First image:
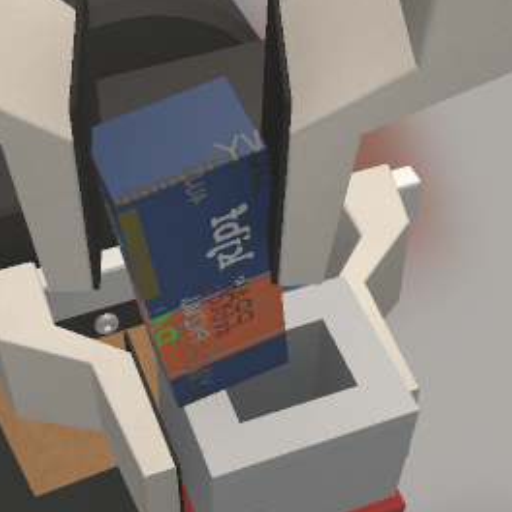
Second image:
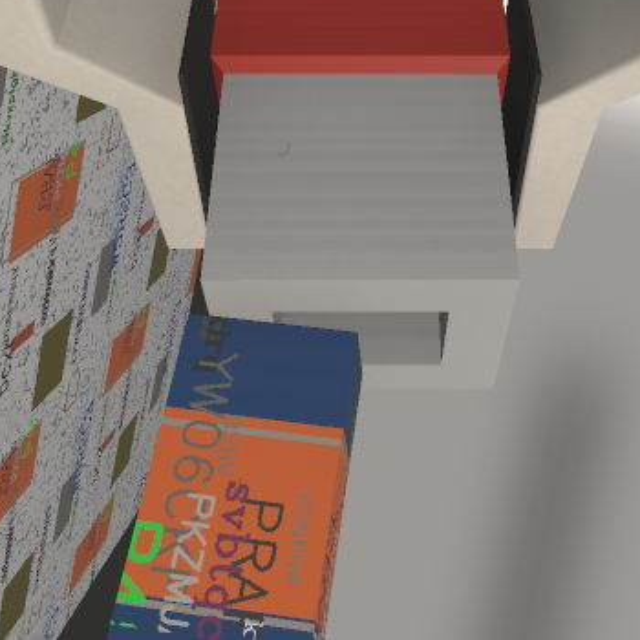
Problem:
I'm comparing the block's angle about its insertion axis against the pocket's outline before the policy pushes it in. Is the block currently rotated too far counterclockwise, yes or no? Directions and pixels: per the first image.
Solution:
Yes.
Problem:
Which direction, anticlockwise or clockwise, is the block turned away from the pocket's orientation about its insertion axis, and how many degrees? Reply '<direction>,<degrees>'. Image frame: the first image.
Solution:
anticlockwise,2
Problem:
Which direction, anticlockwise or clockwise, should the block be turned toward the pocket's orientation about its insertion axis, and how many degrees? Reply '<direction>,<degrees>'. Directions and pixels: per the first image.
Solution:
clockwise,2
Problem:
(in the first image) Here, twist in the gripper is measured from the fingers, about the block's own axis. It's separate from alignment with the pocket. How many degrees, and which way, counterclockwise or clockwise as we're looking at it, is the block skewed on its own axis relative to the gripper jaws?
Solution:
20 degrees counterclockwise
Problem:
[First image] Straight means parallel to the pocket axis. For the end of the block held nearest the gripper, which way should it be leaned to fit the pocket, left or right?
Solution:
right
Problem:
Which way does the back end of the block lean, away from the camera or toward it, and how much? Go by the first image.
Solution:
Toward the camera, 7 degrees.
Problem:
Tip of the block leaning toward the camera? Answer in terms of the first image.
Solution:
No
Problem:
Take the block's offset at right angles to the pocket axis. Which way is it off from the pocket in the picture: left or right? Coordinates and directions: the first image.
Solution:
Left
